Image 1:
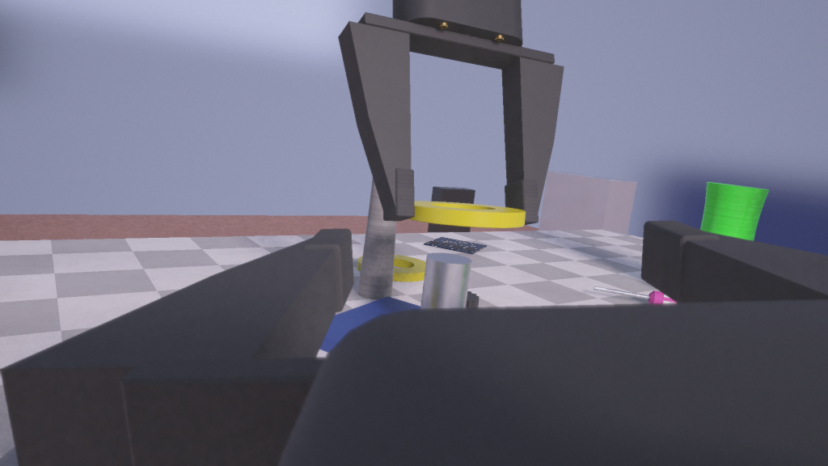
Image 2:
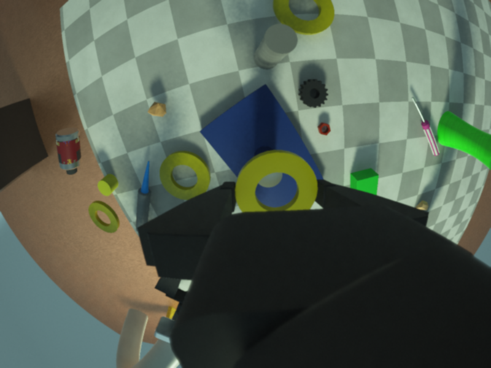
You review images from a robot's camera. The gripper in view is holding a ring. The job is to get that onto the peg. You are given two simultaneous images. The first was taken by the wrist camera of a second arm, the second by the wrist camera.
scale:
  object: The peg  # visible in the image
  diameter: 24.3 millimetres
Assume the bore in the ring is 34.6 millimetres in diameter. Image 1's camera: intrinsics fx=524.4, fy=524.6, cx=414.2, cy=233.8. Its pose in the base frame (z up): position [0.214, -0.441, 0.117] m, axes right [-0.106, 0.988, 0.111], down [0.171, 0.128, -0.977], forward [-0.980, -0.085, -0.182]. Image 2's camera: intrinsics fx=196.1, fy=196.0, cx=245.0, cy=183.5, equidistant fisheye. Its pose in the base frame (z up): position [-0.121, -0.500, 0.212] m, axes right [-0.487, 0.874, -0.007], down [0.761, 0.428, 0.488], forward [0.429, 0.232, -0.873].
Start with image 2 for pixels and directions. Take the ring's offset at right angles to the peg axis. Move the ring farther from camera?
No
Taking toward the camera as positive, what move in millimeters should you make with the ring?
2.4 mm
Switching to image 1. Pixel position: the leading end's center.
(461, 220)
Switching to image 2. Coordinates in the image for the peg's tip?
(268, 175)
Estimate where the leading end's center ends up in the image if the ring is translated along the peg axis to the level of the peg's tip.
(273, 177)
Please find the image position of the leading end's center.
(276, 189)
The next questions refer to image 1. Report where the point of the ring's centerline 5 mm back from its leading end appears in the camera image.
(462, 211)
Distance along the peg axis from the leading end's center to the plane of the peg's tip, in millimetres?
21.0 mm
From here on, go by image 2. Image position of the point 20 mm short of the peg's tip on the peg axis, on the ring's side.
(271, 186)
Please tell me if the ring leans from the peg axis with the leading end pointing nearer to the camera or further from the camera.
further
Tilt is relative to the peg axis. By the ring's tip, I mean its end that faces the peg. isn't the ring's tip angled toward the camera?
no
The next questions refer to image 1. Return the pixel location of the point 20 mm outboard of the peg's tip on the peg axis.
(453, 221)
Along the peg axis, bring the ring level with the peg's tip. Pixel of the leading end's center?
(456, 258)
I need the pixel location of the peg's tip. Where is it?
(449, 258)
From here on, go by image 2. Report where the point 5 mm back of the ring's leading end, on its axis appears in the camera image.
(276, 191)
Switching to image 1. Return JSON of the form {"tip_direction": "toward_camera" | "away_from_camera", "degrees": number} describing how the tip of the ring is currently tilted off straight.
{"tip_direction": "toward_camera", "degrees": 3}
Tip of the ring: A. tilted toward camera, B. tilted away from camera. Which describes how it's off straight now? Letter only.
A
